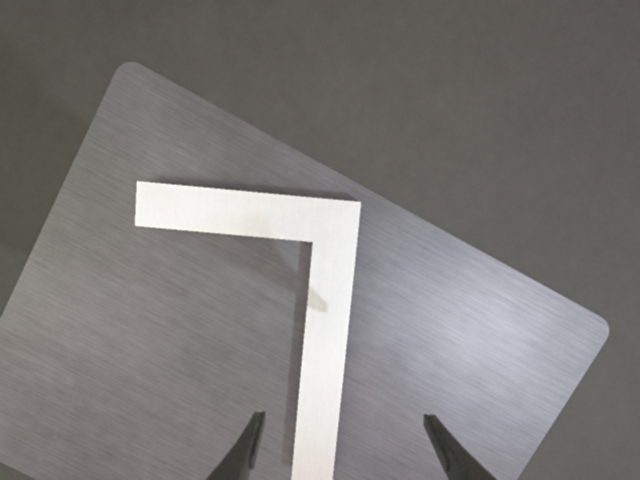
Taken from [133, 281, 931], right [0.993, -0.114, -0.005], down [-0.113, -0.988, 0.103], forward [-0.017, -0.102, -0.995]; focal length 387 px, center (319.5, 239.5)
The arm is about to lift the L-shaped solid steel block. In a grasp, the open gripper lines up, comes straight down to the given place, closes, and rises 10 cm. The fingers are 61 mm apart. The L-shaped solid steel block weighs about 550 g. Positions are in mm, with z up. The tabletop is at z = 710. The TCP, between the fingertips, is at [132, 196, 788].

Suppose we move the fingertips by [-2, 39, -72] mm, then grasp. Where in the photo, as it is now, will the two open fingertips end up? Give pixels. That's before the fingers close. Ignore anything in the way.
[270, 280] and [379, 281]

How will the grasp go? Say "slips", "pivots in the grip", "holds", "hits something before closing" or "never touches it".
holds

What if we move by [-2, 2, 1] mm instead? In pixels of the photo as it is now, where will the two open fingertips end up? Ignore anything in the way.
[258, 413] and [417, 416]

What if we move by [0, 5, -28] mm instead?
[273, 372] and [406, 375]

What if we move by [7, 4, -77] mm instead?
[295, 335] and [399, 337]

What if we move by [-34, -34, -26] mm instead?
[209, 461] and [340, 463]
